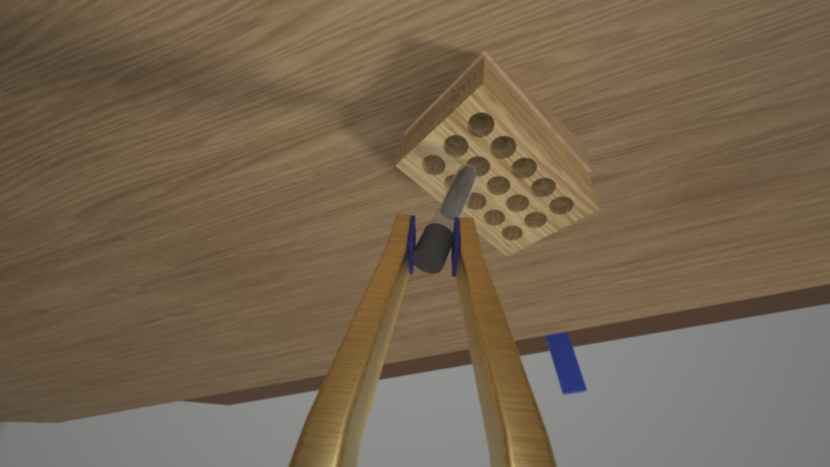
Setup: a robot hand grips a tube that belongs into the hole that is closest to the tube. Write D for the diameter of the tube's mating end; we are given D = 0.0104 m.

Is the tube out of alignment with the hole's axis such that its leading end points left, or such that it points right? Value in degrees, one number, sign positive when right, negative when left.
12
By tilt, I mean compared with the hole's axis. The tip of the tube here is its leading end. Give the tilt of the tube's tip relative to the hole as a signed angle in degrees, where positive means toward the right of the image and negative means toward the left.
+12°
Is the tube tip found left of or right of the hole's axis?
left
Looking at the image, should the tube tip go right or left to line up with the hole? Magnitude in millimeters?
right, 3.0 mm
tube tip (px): (471, 165)
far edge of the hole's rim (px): (476, 176)
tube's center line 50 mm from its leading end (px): (440, 232)
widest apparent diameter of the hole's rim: 25 px
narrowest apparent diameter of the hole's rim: 21 px
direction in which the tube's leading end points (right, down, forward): [0.35, -0.66, 0.66]
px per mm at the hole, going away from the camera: 1.7
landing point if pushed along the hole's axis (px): (471, 164)
